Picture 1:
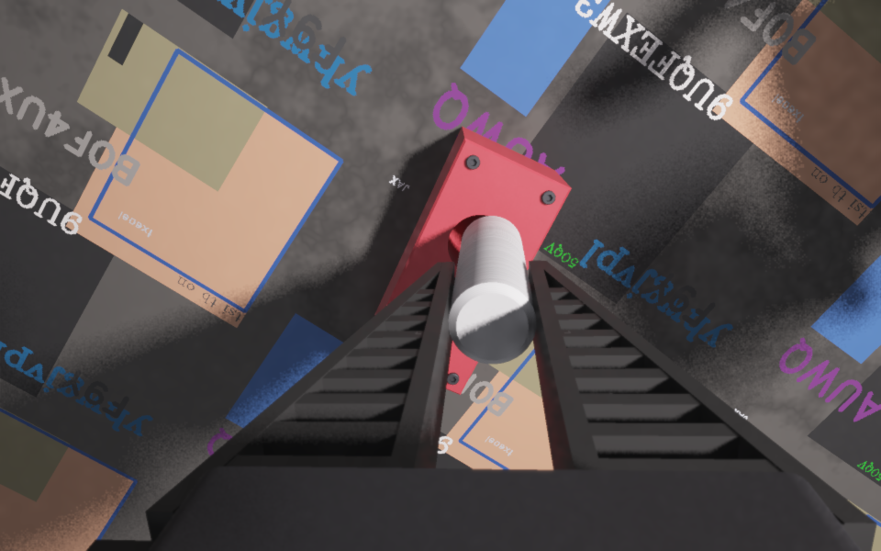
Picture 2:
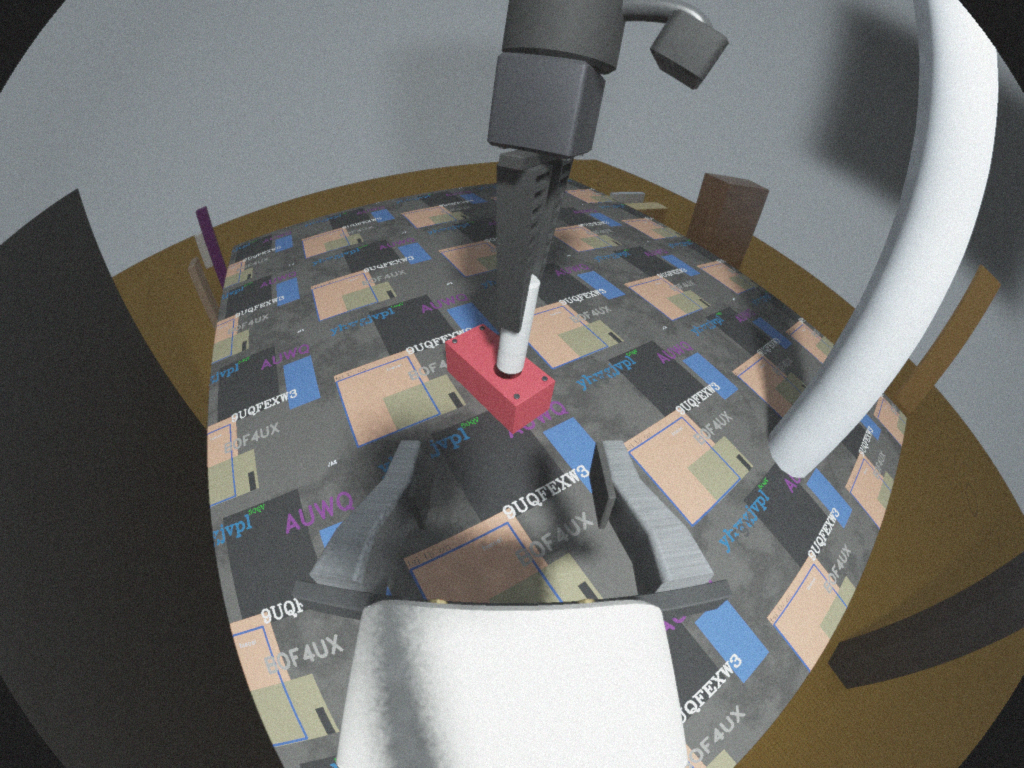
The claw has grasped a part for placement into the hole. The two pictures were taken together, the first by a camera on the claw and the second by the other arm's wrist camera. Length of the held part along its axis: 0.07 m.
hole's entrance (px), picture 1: (479, 245)
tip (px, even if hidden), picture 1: (491, 244)
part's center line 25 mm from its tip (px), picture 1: (491, 266)
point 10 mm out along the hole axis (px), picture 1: (481, 255)
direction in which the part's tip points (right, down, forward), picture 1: [0.07, -0.30, 0.95]
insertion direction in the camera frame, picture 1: [0.01, -0.34, 0.94]
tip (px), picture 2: (509, 366)
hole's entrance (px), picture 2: (507, 368)
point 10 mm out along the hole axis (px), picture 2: (508, 358)
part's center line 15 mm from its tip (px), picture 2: (512, 349)
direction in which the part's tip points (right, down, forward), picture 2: [-0.13, 0.71, 0.69]
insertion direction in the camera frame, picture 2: [-0.07, 0.68, 0.73]
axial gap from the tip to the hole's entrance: 7 mm
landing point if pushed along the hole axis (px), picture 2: (509, 373)
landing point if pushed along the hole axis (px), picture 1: (489, 238)
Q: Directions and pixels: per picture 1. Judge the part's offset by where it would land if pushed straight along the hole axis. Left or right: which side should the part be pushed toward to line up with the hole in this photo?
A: left
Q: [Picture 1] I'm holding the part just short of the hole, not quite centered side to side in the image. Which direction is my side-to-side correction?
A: Leftward.
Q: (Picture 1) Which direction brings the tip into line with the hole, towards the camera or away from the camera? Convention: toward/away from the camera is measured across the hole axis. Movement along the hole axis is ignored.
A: away
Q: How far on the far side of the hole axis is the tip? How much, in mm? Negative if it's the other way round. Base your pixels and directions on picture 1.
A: -2
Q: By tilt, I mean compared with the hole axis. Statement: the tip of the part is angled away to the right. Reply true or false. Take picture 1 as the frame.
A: true
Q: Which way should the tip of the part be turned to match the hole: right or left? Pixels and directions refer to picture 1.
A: Left
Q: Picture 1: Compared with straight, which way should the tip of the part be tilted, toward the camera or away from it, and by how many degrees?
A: Toward the camera, 3°
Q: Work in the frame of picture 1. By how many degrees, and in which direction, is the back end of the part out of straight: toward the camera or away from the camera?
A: 3°, toward the camera
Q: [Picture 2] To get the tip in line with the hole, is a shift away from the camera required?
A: yes
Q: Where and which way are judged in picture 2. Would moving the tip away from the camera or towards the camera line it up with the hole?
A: away
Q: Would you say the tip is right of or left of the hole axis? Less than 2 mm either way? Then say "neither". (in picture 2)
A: neither
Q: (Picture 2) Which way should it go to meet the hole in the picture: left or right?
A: Left
